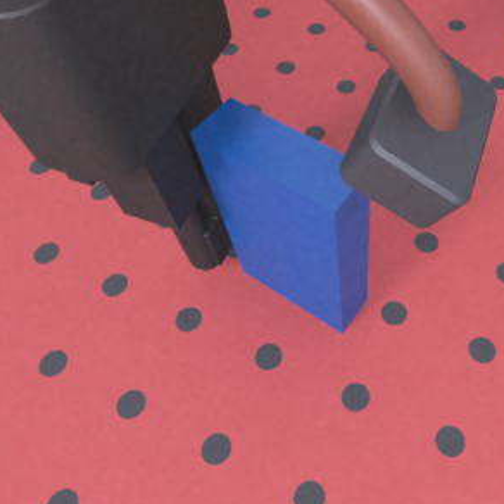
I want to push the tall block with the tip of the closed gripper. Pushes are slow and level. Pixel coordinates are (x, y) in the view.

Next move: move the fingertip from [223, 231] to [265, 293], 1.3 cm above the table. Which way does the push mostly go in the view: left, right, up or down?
down

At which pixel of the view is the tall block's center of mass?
[293, 230]

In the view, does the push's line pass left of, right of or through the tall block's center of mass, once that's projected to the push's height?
Left of it

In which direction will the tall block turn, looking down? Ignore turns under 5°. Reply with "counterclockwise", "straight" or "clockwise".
counterclockwise
